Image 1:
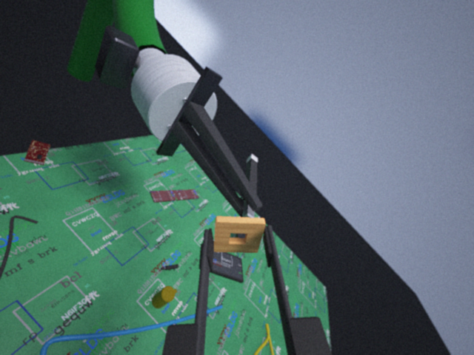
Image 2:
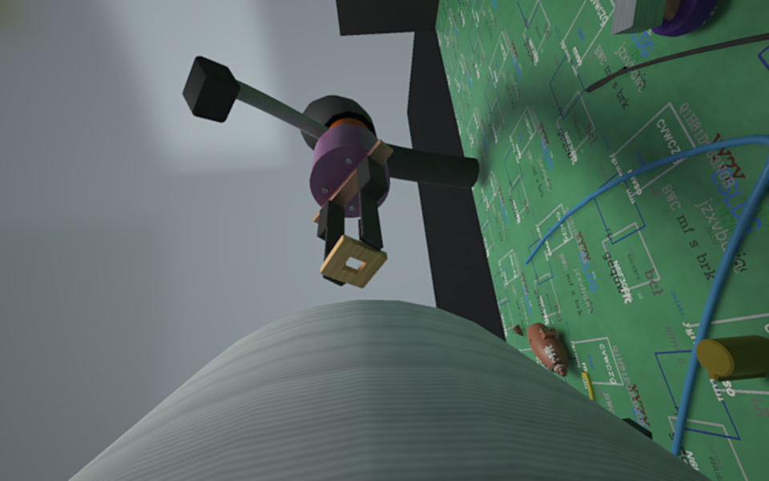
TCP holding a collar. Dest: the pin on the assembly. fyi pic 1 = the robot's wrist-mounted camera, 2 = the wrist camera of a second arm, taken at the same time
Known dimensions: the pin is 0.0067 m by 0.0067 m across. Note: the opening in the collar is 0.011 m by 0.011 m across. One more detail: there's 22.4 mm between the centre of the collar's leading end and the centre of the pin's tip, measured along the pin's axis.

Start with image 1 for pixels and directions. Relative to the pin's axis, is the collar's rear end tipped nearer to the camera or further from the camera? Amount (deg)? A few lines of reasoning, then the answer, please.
If it were straight, the collar would be seen about 45° from end-on
It's seen about 51° from end-on
Its rear end leans 51 - 45 = 6° further from the camera, so its leading end points nearer to the camera
=> 6 degrees further

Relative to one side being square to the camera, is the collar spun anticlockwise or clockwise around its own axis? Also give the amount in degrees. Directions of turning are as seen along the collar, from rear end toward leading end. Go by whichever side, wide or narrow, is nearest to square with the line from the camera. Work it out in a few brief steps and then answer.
Across its leading end, its midline runs from (214, 231) to (260, 233)
Square to the camera, that would run from (214, 234) to (260, 231)
So it's rolled about 8° clockwise
=> 8 degrees clockwise

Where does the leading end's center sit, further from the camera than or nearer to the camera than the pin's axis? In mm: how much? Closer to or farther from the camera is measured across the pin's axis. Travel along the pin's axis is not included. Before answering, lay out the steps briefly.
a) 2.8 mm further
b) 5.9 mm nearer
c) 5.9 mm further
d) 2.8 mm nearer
Image 1: leading end at (237, 232), pin at (248, 218)
Image 2: leading end at (353, 266), pin at (358, 305)
Let g be the gap along the axis, d the offset away from image 1's camera, and s the offset to the right in image 1
s ≈ -6.5 mm
In image 1 it looks 9.9 mm out along the axis: 0.65 g + 0.76 d + 0.02 s = 9.9
In image 2 it looks 23.8 mm out along the axis: 0.88 g - 0.27 d - 0.4 s = 23.8
Solving: g = 22.3 mm, d = -5.9 mm
=> b

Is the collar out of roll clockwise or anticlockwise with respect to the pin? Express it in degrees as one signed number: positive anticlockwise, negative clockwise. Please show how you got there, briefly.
Across its leading end, its midline runs from (214, 231) to (260, 233)
Matched to the pin, that would run from (218, 223) to (255, 240)
So it's rolled about 32° anticlockwise
=> 32

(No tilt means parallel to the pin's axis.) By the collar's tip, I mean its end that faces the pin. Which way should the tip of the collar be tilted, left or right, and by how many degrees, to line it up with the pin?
Right, 8 degrees

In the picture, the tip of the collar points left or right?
left

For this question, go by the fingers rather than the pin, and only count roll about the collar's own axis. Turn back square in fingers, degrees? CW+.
-8°
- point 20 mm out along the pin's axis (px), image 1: (246, 237)
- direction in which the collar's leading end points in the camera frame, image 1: [-0.03, -0.61, 0.79]
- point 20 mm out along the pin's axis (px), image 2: (356, 277)
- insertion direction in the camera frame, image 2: [0.10, 0.76, -0.64]
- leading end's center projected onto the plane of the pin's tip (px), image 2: (355, 298)
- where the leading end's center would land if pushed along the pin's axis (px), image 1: (240, 211)

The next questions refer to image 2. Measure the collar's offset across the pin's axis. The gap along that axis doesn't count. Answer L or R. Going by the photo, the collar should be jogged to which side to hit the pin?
R

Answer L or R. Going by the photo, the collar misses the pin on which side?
L

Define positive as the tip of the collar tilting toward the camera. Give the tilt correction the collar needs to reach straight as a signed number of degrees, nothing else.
-10

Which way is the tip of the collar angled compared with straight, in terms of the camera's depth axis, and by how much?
Toward the camera, 10°
